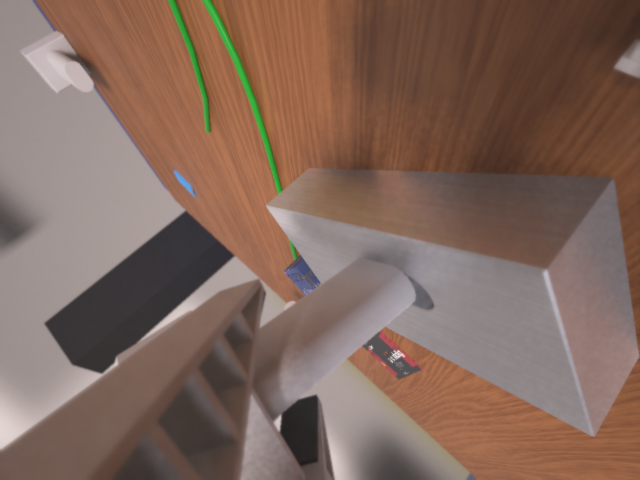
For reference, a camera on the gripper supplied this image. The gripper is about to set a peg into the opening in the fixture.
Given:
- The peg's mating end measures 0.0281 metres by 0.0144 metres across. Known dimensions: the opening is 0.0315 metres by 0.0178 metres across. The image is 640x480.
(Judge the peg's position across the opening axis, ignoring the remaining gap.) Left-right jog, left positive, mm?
-4 mm
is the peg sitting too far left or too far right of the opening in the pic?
too far left
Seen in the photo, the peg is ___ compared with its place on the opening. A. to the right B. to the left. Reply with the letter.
B
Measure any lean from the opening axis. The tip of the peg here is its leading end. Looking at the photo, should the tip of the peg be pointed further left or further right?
It should be pointed further left.
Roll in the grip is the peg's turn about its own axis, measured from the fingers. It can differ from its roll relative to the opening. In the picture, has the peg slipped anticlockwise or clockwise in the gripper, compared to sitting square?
anticlockwise
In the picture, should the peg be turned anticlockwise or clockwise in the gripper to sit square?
clockwise
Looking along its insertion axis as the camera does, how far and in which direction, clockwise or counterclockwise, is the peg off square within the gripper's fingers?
It's 4° counterclockwise off square in the fingers.
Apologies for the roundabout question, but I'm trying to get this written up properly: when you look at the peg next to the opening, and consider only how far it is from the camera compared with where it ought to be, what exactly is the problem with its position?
It's too close to the camera
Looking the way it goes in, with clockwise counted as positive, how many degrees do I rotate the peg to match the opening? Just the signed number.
+4
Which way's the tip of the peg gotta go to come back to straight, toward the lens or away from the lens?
Toward
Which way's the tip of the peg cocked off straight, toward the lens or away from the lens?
Away
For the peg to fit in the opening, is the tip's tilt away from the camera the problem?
Yes
